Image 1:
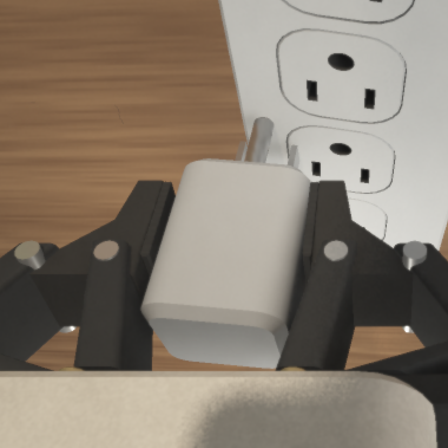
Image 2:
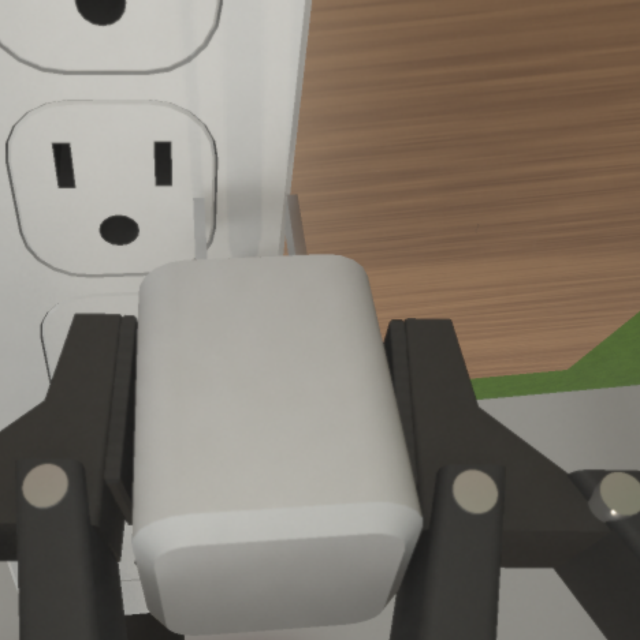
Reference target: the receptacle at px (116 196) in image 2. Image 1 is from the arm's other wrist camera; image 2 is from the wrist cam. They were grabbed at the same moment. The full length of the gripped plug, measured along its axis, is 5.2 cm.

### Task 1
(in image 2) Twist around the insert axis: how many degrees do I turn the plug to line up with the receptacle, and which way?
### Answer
3°, clockwise

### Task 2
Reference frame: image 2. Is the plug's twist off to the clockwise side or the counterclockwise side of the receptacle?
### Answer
counterclockwise

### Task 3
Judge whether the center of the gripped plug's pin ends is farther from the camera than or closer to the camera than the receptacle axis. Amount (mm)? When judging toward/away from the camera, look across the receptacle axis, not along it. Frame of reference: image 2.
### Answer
Farther, 8.5 mm

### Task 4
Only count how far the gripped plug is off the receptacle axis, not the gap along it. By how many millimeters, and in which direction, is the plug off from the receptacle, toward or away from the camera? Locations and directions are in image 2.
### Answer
8.5 mm away from the camera

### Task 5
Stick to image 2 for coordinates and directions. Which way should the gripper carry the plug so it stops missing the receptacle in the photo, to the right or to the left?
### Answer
It should carry it to the left.

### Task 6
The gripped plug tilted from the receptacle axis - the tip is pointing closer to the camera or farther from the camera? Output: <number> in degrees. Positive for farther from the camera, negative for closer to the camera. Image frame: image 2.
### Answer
-3

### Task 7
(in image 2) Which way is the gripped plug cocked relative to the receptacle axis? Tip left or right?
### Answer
Right

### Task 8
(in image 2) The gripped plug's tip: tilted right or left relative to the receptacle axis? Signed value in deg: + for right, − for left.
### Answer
+2
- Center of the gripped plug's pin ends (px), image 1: (267, 137)
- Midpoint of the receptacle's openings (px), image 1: (340, 161)
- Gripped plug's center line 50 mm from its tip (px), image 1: (221, 334)
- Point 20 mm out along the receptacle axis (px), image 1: (326, 233)
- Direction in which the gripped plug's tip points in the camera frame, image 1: [0.09, -0.82, 0.57]
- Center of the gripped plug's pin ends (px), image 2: (245, 238)
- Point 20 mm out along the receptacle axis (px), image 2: (116, 301)
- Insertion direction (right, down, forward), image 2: [-0.13, -0.73, 0.67]
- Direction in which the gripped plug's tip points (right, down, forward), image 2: [-0.08, -0.77, 0.64]
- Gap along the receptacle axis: 0.6 mm
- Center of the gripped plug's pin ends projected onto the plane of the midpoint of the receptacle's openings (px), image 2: (244, 235)
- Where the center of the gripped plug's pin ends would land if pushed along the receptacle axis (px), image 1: (268, 135)

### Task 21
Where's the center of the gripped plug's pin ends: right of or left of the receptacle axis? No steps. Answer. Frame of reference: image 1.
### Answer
Left
